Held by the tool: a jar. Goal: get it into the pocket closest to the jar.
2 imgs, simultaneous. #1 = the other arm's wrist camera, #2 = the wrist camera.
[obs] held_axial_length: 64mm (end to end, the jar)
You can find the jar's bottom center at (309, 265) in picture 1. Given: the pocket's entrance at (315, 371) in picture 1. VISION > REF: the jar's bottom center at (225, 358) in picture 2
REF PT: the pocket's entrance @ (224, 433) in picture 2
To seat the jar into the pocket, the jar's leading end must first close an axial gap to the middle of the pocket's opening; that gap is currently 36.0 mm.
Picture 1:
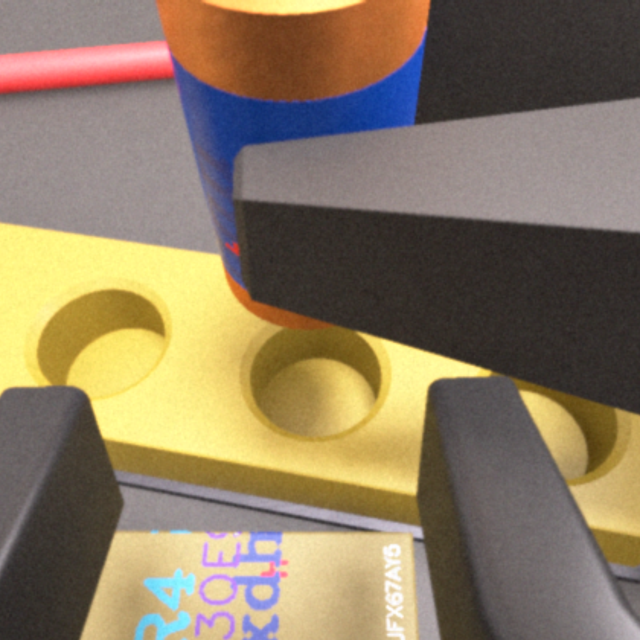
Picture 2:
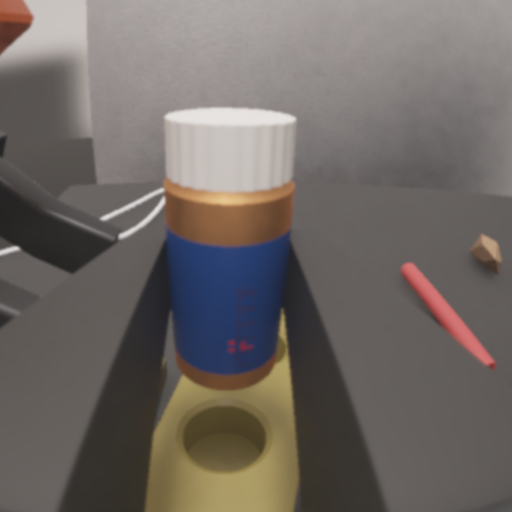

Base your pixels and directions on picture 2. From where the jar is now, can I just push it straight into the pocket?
Yes. It's lined up and straight, so slide it straight in.
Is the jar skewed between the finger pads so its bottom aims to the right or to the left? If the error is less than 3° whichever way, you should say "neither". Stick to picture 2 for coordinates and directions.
neither
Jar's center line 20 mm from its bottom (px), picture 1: (304, 172)
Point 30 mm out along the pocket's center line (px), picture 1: (310, 287)
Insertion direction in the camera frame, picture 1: [0.01, 0.49, 0.87]
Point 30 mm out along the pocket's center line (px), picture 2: (225, 373)
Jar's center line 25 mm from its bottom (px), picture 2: (227, 282)
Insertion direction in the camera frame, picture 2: [-0.01, 0.87, 0.49]
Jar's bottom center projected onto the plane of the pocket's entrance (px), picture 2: (224, 433)
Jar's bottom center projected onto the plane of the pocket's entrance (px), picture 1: (315, 371)
